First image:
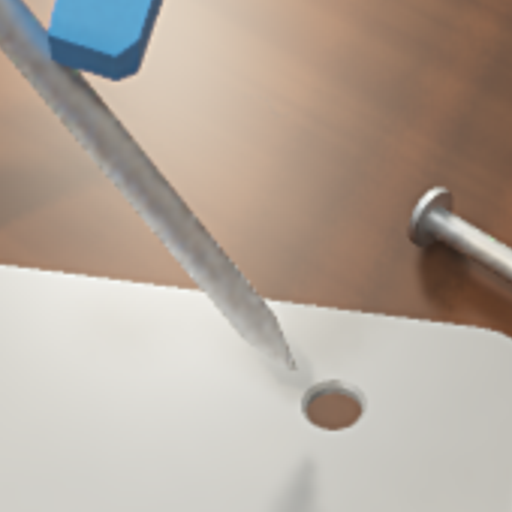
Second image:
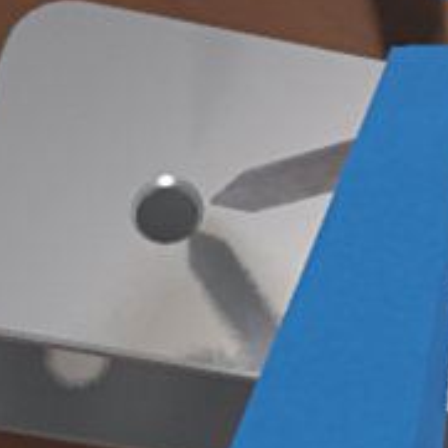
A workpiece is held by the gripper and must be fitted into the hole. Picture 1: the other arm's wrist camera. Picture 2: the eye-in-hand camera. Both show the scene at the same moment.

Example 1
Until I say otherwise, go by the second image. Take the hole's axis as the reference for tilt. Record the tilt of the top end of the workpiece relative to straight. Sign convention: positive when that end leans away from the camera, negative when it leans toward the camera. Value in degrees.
-10.4°
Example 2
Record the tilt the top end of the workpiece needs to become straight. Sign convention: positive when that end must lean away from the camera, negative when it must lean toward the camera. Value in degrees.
10.4°
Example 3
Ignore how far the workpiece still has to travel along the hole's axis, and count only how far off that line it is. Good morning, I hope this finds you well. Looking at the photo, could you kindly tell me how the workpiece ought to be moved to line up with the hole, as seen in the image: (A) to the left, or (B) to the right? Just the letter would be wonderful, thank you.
A
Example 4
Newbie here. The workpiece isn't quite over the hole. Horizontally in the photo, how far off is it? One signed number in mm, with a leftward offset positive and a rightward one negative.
-4 mm
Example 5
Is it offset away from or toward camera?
Toward
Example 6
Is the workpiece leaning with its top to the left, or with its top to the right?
Top to the right
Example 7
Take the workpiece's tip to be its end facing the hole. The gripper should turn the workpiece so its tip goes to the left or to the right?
So the tip goes to the right.
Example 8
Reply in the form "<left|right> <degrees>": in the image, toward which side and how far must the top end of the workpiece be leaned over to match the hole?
left 33.4
